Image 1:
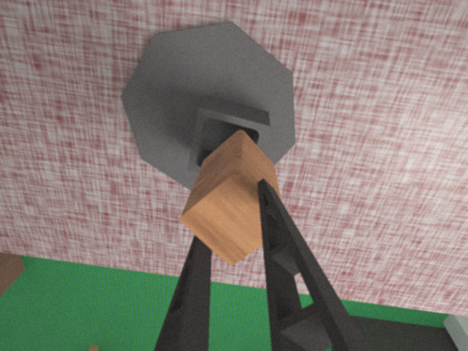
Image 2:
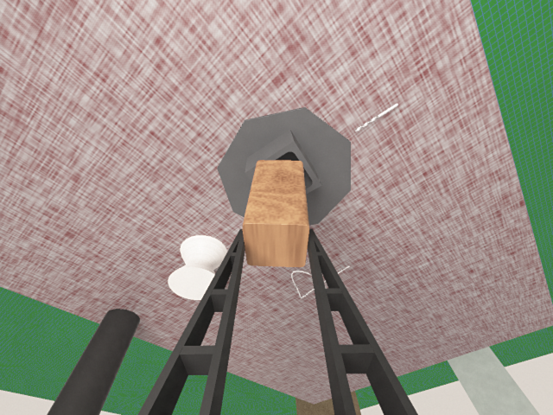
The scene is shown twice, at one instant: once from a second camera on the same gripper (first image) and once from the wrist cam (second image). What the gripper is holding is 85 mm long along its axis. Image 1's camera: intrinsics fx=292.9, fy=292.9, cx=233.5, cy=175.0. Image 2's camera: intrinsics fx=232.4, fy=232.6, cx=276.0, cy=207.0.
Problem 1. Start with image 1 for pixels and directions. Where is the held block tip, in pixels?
[238, 164]
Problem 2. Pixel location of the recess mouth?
[226, 149]
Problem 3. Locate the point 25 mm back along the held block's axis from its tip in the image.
[237, 177]
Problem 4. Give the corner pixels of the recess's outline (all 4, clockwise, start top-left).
[205, 116], [261, 131], [245, 178], [194, 165]
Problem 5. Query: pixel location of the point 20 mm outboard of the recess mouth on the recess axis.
[224, 159]
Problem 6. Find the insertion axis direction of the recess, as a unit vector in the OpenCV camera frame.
[0.07, -0.50, 0.86]
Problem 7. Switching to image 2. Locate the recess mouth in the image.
[284, 179]
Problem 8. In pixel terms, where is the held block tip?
[279, 180]
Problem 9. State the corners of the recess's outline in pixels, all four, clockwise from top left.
[253, 174], [291, 149], [314, 184], [277, 205]
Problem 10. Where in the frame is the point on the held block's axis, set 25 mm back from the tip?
[278, 195]
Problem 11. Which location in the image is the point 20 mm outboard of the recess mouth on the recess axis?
[285, 188]
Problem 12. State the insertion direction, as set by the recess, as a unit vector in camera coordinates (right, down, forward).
[-0.05, -0.57, 0.82]
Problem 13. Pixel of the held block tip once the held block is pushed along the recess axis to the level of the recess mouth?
[278, 170]
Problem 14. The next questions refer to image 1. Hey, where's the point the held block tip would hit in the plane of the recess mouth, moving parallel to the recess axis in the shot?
[240, 152]
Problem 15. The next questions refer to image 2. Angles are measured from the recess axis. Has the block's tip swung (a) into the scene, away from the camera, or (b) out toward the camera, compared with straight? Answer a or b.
b
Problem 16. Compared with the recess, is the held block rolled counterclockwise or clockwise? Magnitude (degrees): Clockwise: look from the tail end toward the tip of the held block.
clockwise, 33°
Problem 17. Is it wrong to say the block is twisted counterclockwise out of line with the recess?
Yes
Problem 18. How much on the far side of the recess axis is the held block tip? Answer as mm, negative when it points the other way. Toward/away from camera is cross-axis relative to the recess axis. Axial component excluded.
-11.1
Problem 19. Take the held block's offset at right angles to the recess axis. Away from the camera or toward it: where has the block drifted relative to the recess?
Toward it
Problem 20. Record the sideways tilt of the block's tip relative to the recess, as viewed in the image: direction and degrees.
Right, 6°
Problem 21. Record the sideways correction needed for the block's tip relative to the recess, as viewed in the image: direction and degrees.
Left, 6°
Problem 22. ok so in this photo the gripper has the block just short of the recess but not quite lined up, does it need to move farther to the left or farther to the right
farther to the right
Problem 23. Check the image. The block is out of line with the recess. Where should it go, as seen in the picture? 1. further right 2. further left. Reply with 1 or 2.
1
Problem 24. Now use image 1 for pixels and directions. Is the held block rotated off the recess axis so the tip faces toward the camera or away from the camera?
away
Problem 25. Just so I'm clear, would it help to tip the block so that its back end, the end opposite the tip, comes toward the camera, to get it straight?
No
